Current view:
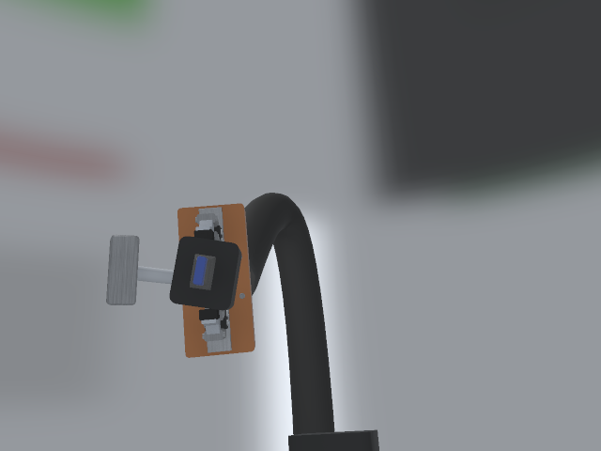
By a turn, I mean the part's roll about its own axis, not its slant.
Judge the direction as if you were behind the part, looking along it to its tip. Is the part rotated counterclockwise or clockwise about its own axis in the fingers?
Counterclockwise
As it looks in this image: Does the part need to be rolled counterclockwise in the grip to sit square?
Yes
